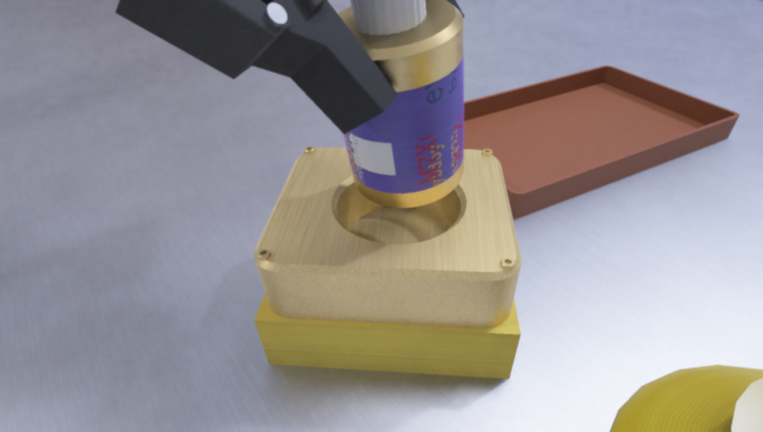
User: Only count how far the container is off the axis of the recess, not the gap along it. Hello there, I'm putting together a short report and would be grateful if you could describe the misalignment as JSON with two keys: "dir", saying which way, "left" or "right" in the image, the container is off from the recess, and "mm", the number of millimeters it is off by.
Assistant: {"dir": "right", "mm": 3.9}
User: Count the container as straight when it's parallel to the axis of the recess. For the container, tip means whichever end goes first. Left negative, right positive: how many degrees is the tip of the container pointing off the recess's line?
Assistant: 5°
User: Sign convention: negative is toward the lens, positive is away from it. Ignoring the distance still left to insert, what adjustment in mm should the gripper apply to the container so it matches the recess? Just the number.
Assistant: -3.2
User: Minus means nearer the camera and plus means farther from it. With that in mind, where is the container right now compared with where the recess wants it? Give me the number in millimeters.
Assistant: +3.2 mm
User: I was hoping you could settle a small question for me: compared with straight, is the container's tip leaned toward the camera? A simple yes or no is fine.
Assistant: No
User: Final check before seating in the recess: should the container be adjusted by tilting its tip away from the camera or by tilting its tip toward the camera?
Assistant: It should be adjusted by tilting its tip 7° toward the camera.
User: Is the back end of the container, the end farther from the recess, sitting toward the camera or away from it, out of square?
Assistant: Toward the camera
